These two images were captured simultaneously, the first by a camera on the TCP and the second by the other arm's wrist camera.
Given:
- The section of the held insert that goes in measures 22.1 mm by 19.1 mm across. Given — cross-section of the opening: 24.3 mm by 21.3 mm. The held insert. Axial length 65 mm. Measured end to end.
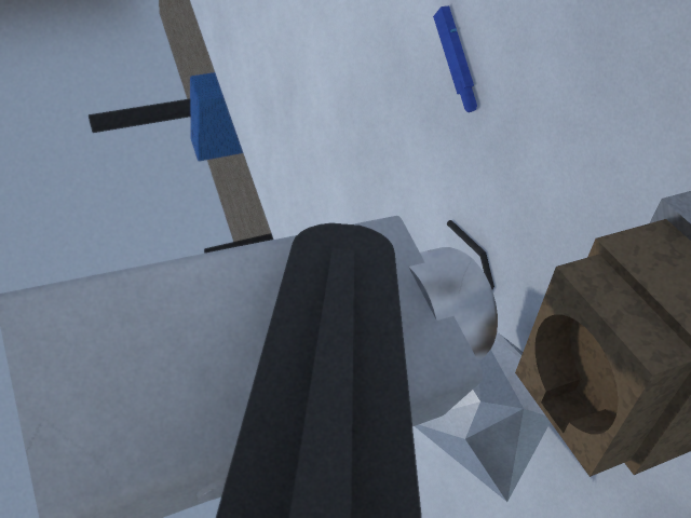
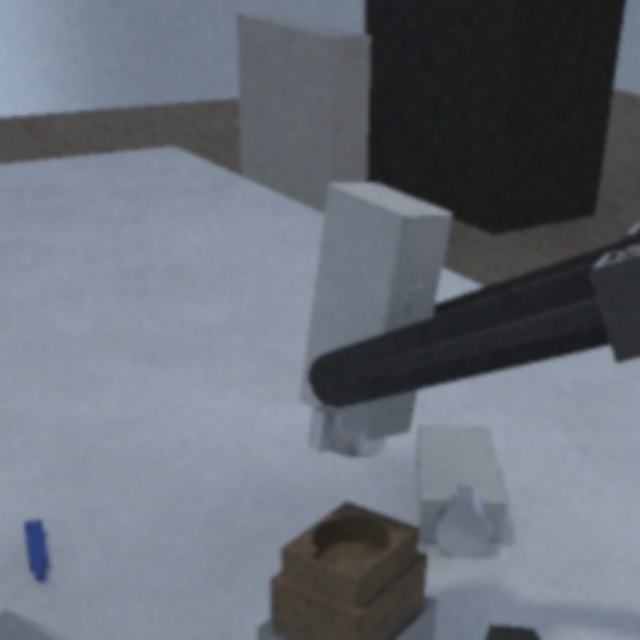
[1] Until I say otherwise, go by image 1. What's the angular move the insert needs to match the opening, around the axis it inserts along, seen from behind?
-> 15.9 degrees counterclockwise

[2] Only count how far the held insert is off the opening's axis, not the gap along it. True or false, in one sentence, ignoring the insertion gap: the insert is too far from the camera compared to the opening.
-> False, it is not too far from the camera.

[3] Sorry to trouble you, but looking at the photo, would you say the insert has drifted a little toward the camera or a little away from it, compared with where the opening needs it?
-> toward

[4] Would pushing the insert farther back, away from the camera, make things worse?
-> No

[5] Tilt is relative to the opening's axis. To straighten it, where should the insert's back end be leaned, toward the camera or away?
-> It should be leaned away from the camera.

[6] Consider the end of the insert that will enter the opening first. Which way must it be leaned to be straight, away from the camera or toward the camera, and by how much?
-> Toward the camera, 8.0°

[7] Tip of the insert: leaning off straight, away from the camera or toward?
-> Away

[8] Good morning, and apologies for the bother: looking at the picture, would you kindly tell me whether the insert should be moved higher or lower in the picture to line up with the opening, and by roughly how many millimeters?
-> Lower, by 16.5 mm

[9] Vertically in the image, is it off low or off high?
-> High

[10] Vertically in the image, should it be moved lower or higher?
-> Lower
